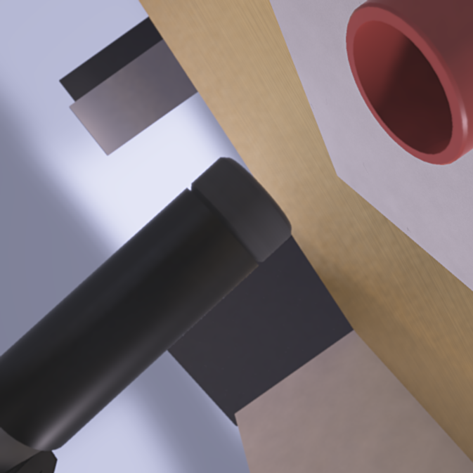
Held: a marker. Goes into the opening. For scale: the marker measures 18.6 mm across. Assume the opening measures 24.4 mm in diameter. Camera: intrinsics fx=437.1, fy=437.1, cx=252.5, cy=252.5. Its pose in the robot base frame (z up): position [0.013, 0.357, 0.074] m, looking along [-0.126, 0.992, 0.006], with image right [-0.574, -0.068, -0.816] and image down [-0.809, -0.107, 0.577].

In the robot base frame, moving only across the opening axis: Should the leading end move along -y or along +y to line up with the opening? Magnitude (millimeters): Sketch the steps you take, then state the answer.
Move down in the image ≈ -0.4 mm, along [-1.00, -0.02, 0.00]
Move farther from the camera ≈ -5.3 mm, along [-0.02, 1.00, 0.00]
y: -0.4 × -0.02 + -5.3 × 1.0 = -5.3 mm
=> -y, 5.3 mm
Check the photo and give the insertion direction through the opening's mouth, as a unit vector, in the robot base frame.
[0.00, 0.00, -1.00]
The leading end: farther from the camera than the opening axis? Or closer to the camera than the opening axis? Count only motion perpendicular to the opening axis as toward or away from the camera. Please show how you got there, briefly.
Leading end at (259, 193), opening at (398, 92)
Gap along the axis ≈ 28.0 mm
Pushed straight in, it lands at (388, 102)
Its miss has a component of 14.2 px farther from the camera
Scale that way ≈ 2.68 px/mm
Offset = 14.2 / 2.68 = 5.3 mm
=> farther
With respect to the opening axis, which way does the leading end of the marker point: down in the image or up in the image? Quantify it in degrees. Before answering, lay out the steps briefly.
Leading end at (259, 193)
50 mm back along its center line: (48, 387)
If it were straight, that would be at (30, 355)
The difference has a component of 34.9 px down in the image
At about 5.69 px/mm, that's 34.9 / 5.69 = 6.1 mm
Its tail end leans asin(6.1 / 50) = 7° that way, so its leading end points up in the image
=> up, 7°
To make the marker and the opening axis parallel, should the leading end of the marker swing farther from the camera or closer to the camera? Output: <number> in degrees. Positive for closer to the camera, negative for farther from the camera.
+3
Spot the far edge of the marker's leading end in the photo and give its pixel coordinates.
(254, 197)
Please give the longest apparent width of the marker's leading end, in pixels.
94 px
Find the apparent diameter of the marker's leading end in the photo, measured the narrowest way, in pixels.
13 px
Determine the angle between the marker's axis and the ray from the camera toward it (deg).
82°
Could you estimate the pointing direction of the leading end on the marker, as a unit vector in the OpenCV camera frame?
[0.74, -0.68, 0.04]
